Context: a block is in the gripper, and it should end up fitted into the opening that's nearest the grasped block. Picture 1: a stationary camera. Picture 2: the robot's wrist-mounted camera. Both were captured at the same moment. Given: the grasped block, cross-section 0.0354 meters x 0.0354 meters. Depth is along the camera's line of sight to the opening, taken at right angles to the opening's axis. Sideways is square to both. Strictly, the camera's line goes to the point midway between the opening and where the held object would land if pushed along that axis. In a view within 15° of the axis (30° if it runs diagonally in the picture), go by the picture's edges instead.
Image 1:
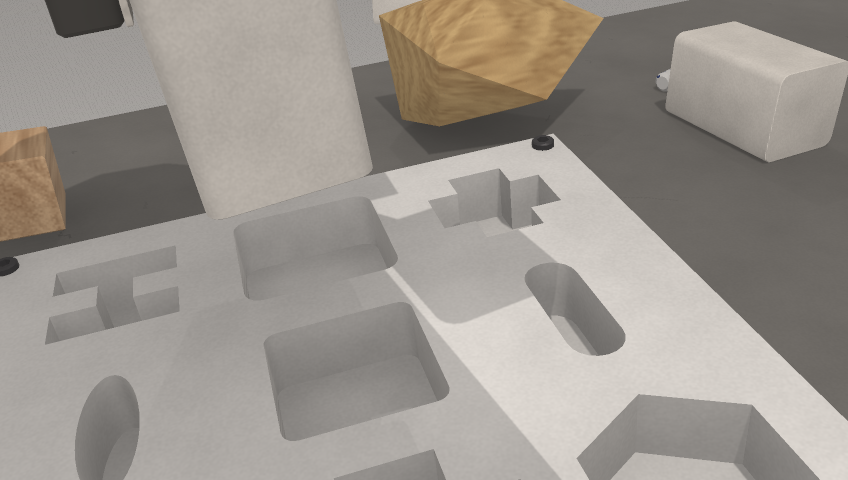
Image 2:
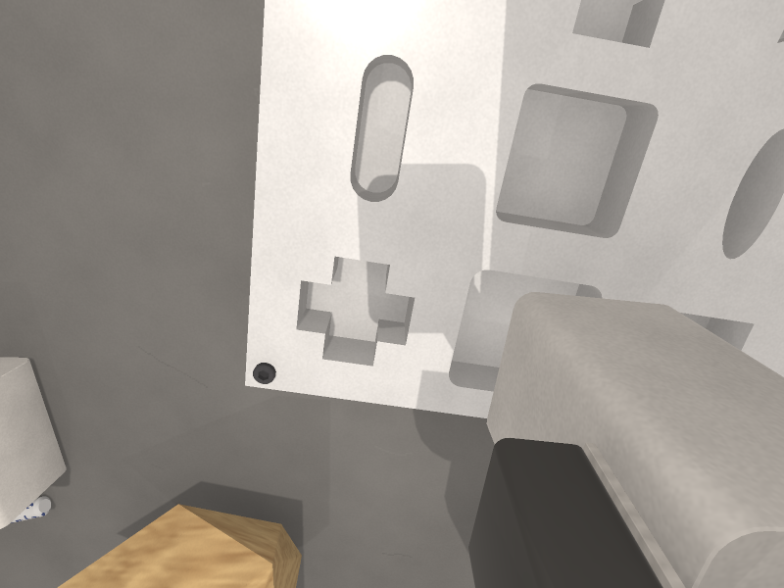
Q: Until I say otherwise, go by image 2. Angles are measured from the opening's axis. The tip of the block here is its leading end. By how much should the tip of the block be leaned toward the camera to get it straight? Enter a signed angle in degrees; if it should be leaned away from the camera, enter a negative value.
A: -2°
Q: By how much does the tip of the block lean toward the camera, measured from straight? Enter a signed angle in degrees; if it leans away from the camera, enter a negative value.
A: 2°
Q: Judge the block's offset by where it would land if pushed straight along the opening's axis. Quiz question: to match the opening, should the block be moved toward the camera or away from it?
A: Away from it
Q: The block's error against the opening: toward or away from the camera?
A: Toward
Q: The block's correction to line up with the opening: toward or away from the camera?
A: Away
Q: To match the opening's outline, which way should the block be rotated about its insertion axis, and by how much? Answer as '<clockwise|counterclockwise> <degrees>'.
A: clockwise 2
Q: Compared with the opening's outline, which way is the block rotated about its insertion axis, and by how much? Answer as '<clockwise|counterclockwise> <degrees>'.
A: counterclockwise 2
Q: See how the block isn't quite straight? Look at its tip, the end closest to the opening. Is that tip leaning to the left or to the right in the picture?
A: Left
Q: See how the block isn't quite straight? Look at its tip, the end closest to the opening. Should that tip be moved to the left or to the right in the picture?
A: Right
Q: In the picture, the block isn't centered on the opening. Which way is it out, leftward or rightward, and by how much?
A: Rightward, 6 mm
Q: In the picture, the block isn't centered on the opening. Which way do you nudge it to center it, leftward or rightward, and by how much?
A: Leftward, 6 mm
